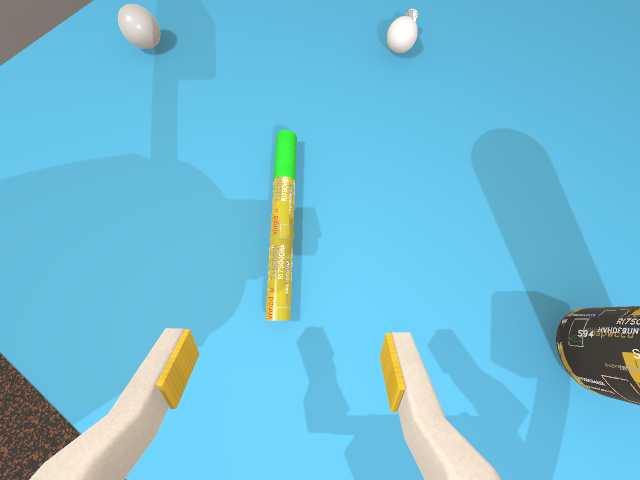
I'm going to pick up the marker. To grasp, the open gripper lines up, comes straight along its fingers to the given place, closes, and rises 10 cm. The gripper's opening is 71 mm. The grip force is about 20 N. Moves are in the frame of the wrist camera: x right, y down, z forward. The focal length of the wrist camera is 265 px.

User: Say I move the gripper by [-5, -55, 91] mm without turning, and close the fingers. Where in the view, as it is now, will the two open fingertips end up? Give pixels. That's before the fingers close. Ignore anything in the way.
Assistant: [247, 216] and [345, 218]

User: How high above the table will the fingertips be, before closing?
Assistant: 8 mm

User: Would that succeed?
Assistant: Yes

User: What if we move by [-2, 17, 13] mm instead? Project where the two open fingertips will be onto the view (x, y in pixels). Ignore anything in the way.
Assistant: [205, 369] and [370, 372]

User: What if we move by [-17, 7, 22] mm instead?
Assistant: [180, 337] and [334, 340]
